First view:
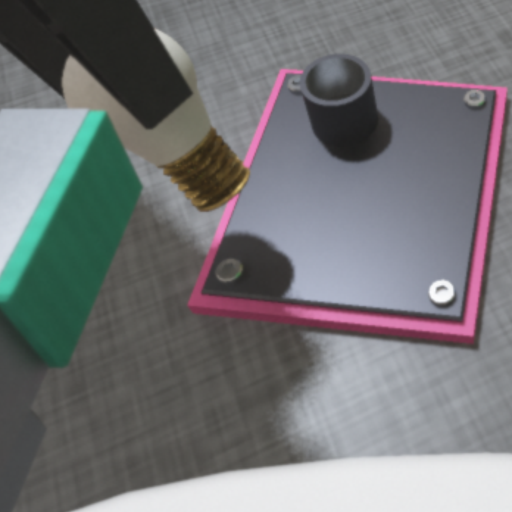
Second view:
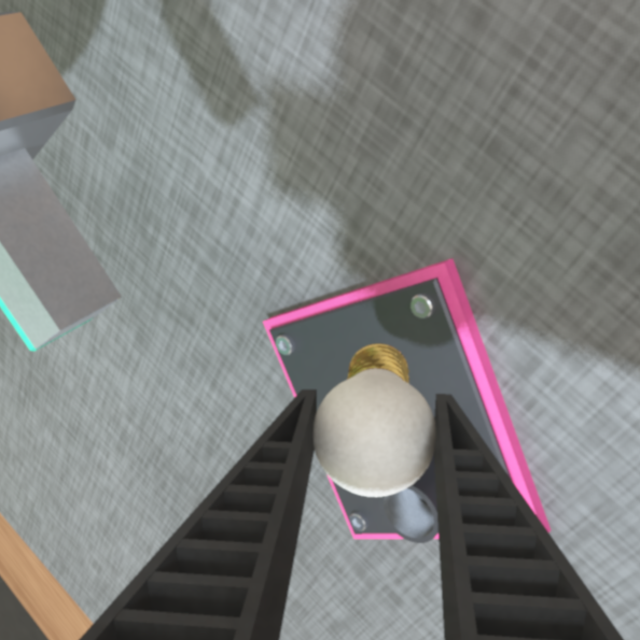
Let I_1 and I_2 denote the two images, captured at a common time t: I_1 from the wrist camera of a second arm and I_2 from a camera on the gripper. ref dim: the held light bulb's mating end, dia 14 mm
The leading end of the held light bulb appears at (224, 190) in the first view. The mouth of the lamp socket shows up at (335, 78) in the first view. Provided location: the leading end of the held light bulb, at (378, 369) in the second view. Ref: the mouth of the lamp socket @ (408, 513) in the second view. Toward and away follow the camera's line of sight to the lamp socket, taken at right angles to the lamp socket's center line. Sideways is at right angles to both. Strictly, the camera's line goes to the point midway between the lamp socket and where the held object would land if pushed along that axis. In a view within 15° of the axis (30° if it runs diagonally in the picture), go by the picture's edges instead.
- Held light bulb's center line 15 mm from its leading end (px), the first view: (179, 139)
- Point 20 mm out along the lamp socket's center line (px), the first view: (321, 19)
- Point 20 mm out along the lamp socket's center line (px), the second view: (365, 555)
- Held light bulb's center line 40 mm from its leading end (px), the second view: (371, 465)
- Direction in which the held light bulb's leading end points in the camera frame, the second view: [0.12, -0.46, 0.88]
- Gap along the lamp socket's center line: 0.0062 m
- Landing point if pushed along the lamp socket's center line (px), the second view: (392, 359)
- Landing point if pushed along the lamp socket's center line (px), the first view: (232, 206)

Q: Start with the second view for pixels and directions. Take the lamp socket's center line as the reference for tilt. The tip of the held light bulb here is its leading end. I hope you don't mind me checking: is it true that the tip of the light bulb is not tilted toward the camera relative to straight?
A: Yes

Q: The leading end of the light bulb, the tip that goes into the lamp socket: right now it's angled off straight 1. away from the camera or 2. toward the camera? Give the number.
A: 1

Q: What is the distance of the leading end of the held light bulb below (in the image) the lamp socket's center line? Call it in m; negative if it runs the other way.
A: -0.0310

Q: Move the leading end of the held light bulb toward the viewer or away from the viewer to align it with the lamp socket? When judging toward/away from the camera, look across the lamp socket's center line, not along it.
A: Away

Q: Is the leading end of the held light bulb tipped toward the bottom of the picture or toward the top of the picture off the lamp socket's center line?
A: Up

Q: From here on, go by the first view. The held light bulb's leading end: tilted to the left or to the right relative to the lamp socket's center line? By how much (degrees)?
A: Right, 18°

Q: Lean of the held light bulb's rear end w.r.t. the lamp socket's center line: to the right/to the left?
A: Left
